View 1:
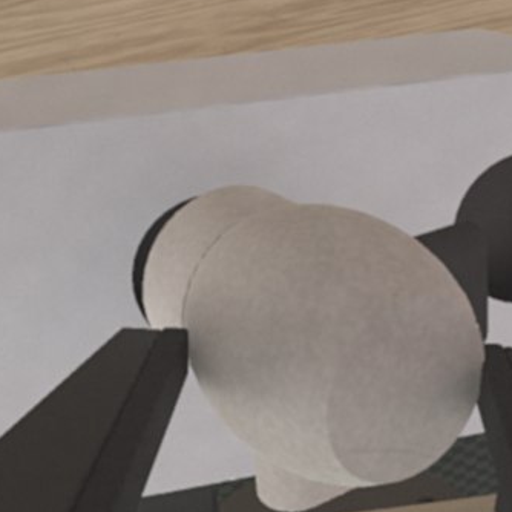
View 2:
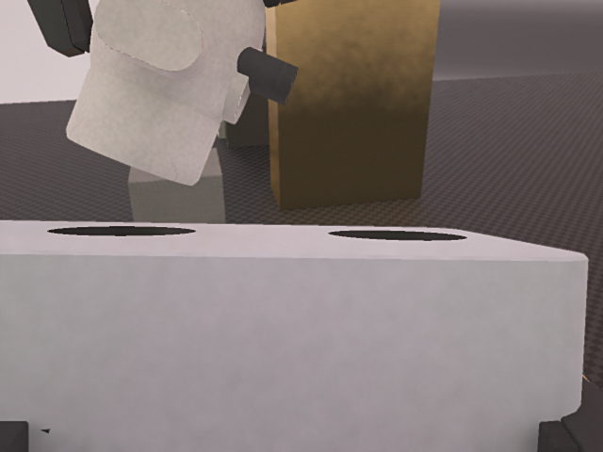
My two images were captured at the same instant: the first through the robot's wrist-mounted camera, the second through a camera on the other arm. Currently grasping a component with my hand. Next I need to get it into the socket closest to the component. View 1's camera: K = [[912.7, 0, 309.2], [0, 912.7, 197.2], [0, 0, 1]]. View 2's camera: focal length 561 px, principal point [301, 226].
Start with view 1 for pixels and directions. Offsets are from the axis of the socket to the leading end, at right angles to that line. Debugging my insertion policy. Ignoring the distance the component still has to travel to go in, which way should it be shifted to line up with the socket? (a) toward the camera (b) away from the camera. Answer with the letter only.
b
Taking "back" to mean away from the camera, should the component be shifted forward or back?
back
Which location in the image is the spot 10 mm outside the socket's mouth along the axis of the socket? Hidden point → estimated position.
[227, 304]
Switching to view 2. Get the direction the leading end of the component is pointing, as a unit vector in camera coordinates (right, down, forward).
[-0.38, 0.92, 0.06]
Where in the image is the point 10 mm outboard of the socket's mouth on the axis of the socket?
[124, 164]
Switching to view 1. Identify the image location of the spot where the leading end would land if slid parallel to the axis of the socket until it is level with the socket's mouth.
[216, 244]
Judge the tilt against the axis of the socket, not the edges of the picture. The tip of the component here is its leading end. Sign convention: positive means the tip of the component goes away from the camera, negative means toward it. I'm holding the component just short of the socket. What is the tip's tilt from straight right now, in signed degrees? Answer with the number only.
-6
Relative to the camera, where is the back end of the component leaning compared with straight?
Away from the camera
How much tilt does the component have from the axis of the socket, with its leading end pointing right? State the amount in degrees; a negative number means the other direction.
-20
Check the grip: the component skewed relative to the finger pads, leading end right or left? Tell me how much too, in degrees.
Left, 35°
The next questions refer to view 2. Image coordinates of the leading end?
[132, 161]
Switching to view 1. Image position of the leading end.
[226, 273]
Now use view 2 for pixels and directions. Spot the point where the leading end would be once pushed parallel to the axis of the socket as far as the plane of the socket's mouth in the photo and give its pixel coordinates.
[132, 228]
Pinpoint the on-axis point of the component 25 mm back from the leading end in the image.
[190, 11]
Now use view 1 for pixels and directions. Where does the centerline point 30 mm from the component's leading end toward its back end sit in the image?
[386, 375]
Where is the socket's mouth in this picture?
[218, 275]
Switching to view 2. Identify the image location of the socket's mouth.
[124, 230]
